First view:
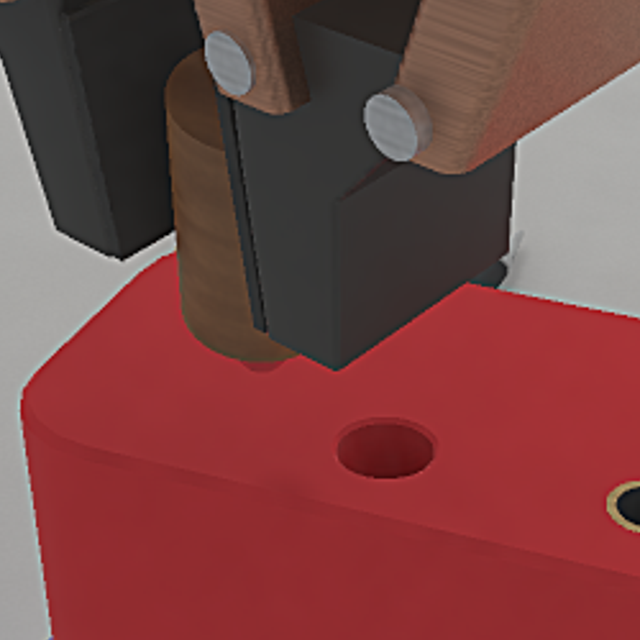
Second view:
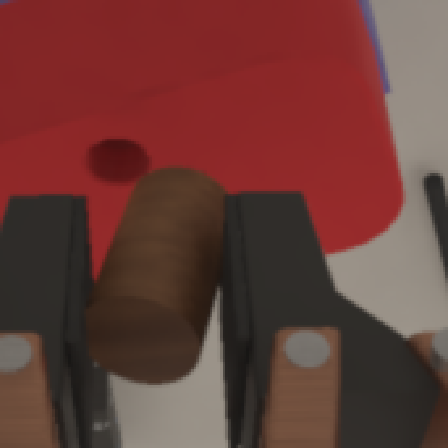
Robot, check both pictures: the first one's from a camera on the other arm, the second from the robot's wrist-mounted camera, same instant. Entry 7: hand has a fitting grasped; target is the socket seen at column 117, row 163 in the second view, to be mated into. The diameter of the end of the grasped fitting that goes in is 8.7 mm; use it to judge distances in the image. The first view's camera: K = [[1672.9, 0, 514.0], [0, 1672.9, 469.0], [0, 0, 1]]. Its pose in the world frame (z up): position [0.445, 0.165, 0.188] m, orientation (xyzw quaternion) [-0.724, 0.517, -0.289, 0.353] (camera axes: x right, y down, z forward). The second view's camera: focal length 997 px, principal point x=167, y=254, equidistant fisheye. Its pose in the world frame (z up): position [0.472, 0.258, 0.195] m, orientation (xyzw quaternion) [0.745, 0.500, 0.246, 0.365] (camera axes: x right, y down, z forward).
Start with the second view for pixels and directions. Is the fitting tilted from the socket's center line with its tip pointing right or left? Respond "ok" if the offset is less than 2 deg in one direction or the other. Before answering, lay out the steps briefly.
Tip at x=193, y=178
30 mm back along its center line: x=142, y=332
If it were straight, that would be at x=198, y=366
The difference has a component of 56.8 px left
At about 8.57 px/mm, that's 56.8 / 8.57 = 6.6 mm
Its rear end leans asin(6.6 / 30) = 13° that way, so its tip points right
So: Right
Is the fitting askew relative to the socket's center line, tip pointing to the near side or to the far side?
Far side
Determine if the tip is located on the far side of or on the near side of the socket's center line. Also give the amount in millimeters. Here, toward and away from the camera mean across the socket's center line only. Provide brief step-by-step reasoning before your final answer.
The second view: tip at x=193, y=178, socket at x=117, y=163
The first view: tip at x=262, y=356, socket at x=385, y=447
Let g be the gap along the axis, d the offset away from the second view's camera, and s the offset to the right in the second view
s ≈ 10.8 mm
In the second view it looks 1.6 mm out along the axis: 0.73 g + 0.68 d - 0.03 s = 1.6
In the first view it looks -11.7 mm across the axis (right is positive): 0.69 d - 0.72 s = -11.7
Solving: g = 7.9 mm, d = -5.7 mm
So: Near side, 5.7 mm
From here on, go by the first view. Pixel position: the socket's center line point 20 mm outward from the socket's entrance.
x=387, y=264
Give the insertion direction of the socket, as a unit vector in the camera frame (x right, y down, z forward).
[-0.05, 0.81, 0.58]
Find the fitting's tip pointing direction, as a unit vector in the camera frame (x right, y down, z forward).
[-0.10, 0.61, 0.78]
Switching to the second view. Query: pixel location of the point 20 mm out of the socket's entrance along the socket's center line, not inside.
x=112, y=272
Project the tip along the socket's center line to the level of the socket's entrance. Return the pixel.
x=192, y=136
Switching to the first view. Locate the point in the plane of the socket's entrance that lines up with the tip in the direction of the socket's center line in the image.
x=265, y=425
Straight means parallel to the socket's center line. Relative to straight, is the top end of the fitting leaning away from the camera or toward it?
It leans 16 degrees toward the camera.
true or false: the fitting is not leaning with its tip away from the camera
false
